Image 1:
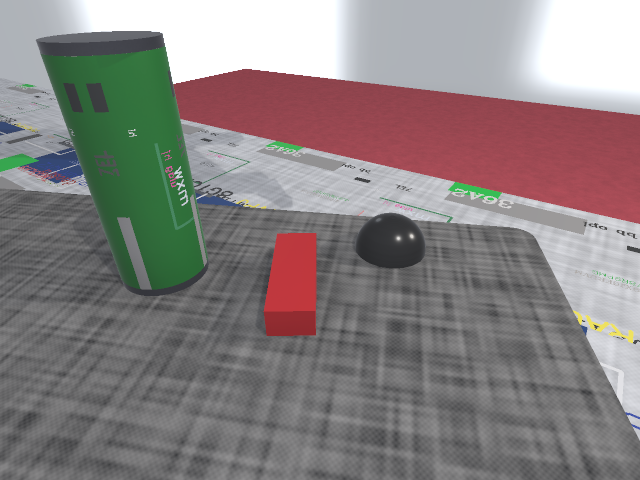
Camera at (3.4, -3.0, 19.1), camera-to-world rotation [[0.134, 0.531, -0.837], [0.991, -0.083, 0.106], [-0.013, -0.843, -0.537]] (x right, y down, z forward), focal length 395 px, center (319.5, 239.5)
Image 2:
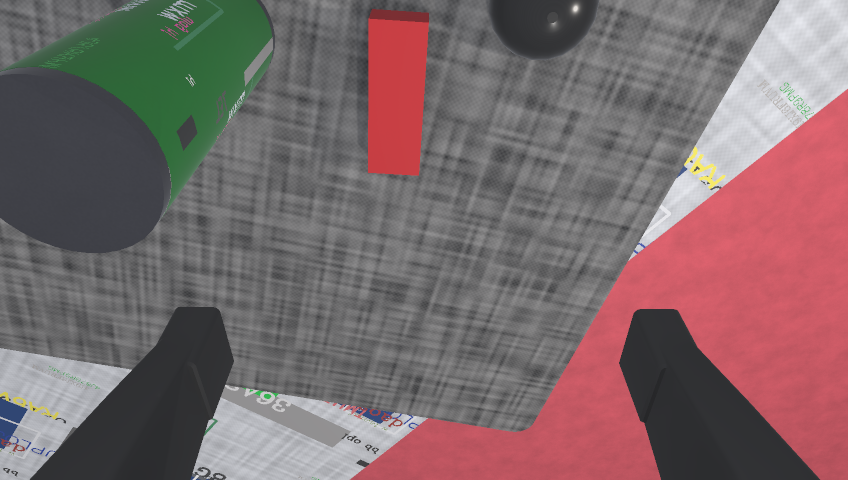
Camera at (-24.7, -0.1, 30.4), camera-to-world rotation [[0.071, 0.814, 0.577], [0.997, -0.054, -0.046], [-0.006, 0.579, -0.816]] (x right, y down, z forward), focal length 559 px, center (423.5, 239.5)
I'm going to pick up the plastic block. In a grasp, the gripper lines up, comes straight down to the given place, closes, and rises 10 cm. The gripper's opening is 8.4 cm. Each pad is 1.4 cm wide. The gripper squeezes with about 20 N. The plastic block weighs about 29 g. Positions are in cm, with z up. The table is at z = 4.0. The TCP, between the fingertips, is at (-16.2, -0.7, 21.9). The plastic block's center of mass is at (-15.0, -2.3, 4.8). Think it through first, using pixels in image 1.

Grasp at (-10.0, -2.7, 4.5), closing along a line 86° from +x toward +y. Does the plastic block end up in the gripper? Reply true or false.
Open fingertips: (205, 352) and (379, 342)
Their height above the table: 0.5 cm
Way in: clear.
Between the pads: nothing. They close 0.5 cm to the side of it.
Answer: false
